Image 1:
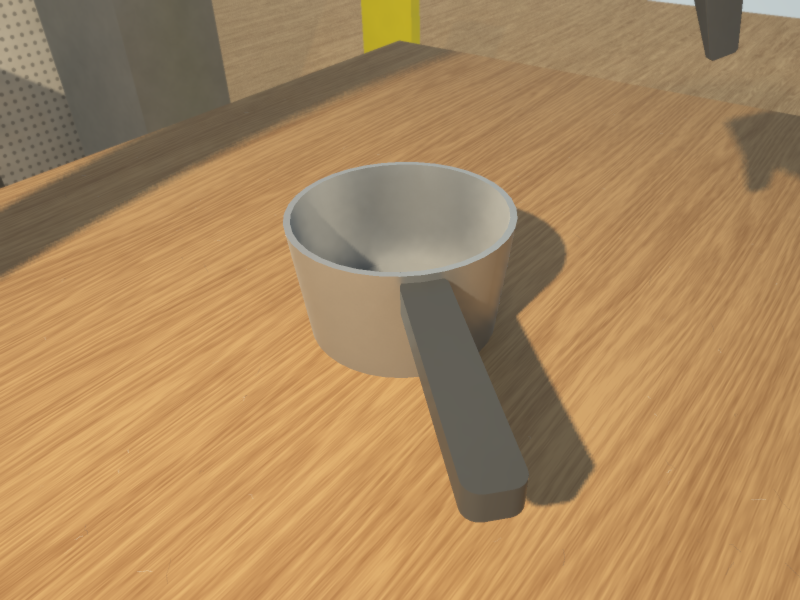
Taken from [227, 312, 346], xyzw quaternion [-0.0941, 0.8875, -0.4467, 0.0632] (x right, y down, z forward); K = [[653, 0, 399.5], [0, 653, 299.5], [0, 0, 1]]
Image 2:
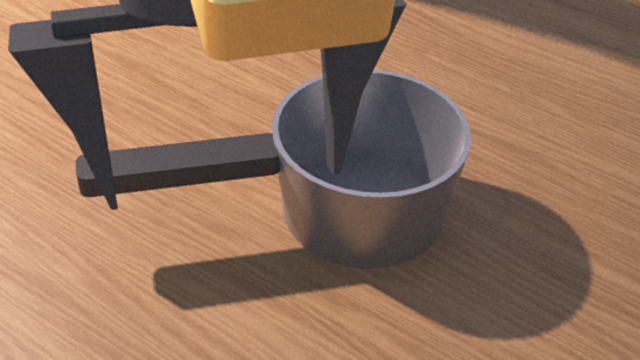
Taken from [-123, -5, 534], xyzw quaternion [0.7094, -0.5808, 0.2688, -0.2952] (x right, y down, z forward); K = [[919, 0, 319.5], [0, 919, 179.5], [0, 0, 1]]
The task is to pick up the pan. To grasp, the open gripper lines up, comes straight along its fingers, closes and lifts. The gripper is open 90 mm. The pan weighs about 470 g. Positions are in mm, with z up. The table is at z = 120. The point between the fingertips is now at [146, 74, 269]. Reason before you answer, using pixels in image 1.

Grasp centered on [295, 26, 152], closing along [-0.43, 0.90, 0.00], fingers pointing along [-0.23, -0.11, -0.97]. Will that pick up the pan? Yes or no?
Open fingertips: [388, 226] and [427, 316]
Their height above the table: 32 mm
Way in: a finger hits the pan at [355, 170].
Answer: No
